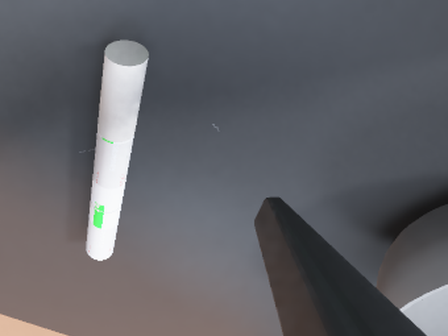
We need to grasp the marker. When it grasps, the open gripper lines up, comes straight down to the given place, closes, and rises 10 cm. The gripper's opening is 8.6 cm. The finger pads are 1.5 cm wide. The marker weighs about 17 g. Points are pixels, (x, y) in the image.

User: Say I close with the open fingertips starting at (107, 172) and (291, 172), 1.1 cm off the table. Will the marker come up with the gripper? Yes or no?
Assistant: No
